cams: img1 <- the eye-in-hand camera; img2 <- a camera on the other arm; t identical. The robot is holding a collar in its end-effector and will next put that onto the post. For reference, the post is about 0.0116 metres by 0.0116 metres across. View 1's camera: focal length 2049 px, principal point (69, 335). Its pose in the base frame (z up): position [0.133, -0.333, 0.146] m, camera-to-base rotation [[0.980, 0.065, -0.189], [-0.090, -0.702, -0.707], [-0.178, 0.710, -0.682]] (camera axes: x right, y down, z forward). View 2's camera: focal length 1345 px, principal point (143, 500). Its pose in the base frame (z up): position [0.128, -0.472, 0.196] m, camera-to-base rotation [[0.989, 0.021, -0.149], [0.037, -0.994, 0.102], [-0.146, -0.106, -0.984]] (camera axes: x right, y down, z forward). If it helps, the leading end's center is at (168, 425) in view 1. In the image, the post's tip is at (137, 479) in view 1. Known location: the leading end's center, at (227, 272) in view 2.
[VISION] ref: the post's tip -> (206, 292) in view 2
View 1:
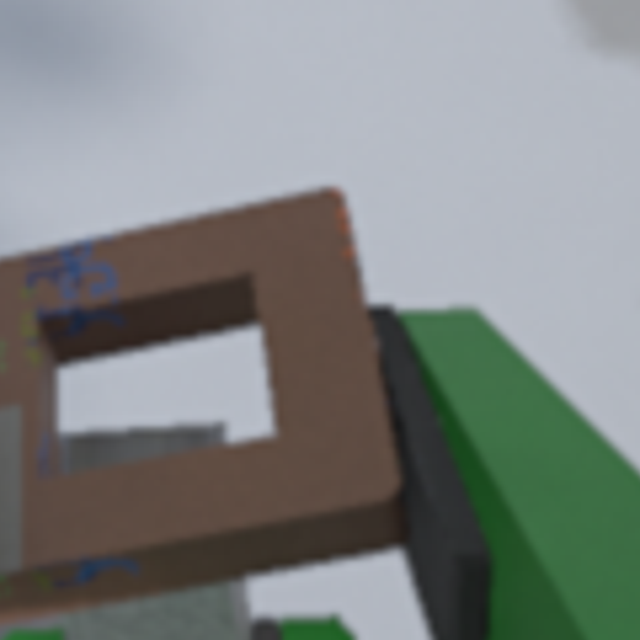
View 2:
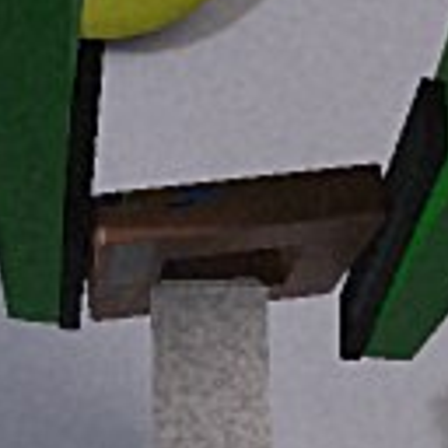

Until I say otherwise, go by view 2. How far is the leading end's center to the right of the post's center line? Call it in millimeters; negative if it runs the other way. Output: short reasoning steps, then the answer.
Leading end at (227, 272), post at (206, 292)
Gap along the axis ≈ 2.7 mm
Pushed straight on, it lands at (227, 297)
Its miss has a component of 21.0 px to the right
Scale that way ≈ 9.57 px/mm
Offset = 21.0 / 9.57 = 2.2 mm
Final answer: 2.2

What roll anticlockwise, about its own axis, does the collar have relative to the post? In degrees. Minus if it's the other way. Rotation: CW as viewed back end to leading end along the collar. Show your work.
Across its leading end, its midline runs from (92, 288) to (359, 257)
Matched to the post, that would run from (92, 291) to (361, 254)
So it's rolled about 4° anticlockwise
Final answer: 4

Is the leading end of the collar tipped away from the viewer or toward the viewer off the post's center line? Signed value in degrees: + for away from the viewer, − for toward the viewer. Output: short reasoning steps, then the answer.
Leading end at (227, 272)
10 mm back along its center line: (213, 182)
If it were straight, that would be at (224, 181)
The difference has a component of 0.3 px toward the viewer
At about 3.29 px/mm, that's 0.3 / 3.29 = 0.1 mm
Its back end leans asin(0.1 / 10) = 1° that way, so its leading end points away from the viewer
Final answer: 1

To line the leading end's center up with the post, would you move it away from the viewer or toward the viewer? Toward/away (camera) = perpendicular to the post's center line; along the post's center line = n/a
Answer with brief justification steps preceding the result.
View 2: leading end at (227, 272), post at (206, 292)
View 1: leading end at (168, 425), post at (137, 479)
Let g be the gap along the axis, d the offset away from view 2's camera, and s the offset to the right in view 2
s ≈ 2.2 mm
In view 2 it looks 1.9 mm out along the axis: 0.96 g - 0.27 d = 1.9
In view 1 it looks 3.2 mm out along the axis: 0.67 g + 0.73 d - 0.15 s = 3.2
Solving: g = 2.7 mm, d = 2.4 mm
Final answer: toward
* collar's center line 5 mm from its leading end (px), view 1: (150, 373)
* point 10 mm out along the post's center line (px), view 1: (118, 374)
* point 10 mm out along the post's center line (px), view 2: (204, 199)
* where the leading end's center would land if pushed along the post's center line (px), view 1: (172, 452)

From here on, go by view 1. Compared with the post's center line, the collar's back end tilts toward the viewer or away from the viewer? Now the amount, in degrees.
away, 1°

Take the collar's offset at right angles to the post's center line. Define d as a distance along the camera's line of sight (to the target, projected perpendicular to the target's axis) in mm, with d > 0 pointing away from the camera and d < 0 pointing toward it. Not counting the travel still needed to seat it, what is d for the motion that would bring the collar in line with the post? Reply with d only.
-1.9

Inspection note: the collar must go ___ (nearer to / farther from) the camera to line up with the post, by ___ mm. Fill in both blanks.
Nearer to, 1.9 mm
